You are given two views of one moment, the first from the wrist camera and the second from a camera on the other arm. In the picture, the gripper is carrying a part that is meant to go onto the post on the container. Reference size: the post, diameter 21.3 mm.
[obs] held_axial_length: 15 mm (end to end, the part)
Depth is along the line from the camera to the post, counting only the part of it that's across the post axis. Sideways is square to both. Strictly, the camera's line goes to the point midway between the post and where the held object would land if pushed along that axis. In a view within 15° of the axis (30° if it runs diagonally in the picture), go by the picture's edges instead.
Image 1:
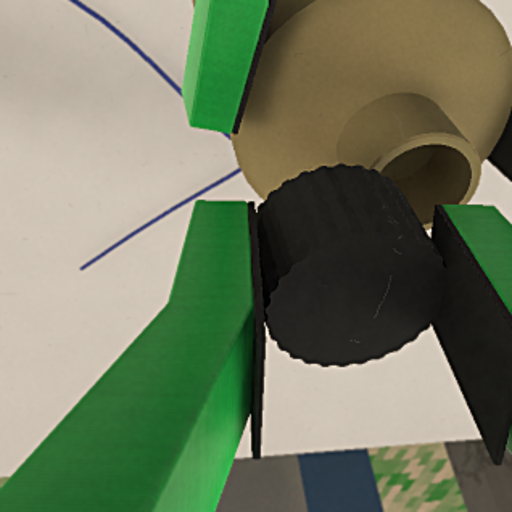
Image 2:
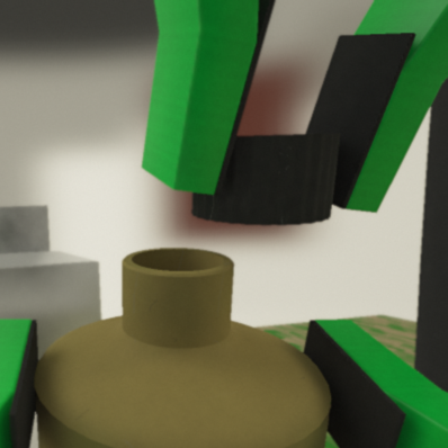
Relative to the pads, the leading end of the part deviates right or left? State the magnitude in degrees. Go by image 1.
left, 9°
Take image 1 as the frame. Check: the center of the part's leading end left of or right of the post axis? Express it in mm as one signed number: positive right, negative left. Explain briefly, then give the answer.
Leading end at (327, 231), post at (421, 187)
Gap along the axis ≈ 7.3 mm
Pushed straight on, it lands at (315, 202)
Its miss has a component of 100.8 px left
Scale that way ≈ 6.05 px/mm
Offset = 100.8 / 6.05 = 16.7 mm
So: -16.7
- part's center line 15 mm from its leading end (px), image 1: (357, 303)
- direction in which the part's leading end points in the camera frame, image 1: [-0.13, -0.53, 0.84]
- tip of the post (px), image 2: (176, 259)
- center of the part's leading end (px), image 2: (257, 214)
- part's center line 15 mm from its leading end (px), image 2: (263, 136)
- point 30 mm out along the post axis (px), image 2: (181, 92)
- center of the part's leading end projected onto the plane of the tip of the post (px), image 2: (255, 249)
